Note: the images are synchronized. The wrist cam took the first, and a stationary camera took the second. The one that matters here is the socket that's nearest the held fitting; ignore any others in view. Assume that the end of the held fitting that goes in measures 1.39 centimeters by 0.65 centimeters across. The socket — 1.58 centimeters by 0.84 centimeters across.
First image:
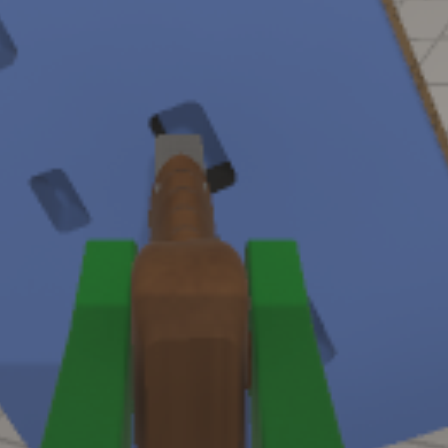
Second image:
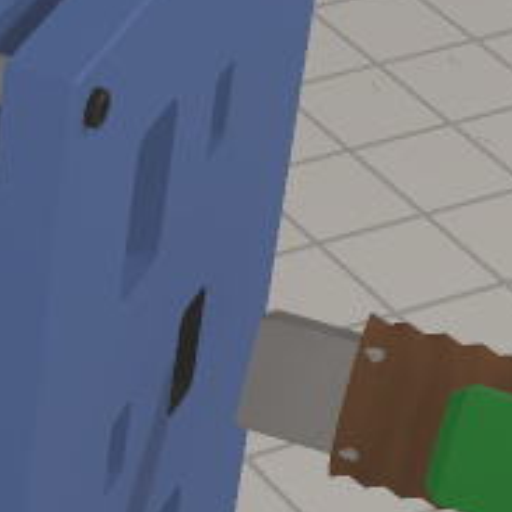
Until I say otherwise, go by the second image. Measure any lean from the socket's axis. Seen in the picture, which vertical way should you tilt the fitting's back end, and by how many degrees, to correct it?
Down, 2°
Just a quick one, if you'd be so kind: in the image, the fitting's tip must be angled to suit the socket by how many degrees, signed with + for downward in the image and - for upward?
-2°
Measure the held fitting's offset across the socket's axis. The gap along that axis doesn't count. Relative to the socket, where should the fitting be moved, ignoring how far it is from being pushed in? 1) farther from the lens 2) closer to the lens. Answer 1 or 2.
1
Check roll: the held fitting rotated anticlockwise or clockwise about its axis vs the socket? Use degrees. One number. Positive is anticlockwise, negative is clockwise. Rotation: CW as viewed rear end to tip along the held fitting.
-24
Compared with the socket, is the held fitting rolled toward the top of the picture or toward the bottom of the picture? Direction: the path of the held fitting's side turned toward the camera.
Up
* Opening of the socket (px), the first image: x=193, y=151
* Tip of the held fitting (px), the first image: x=178, y=175
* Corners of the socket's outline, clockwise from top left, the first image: x=144, y=118, x=197, y=97, x=240, y=183, x=188, y=202
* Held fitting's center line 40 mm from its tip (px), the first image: x=189, y=363
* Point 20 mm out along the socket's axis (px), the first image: x=193, y=229
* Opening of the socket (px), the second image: x=186, y=351
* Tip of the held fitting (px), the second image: x=253, y=366
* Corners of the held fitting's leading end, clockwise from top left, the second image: x=260, y=317, x=272, y=309, x=246, y=414, x=234, y=423
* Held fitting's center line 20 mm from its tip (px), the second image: x=421, y=415
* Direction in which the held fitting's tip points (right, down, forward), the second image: [-0.89, -0.26, 0.38]
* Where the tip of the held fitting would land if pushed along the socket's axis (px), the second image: x=184, y=344
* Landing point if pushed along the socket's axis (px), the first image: x=178, y=143
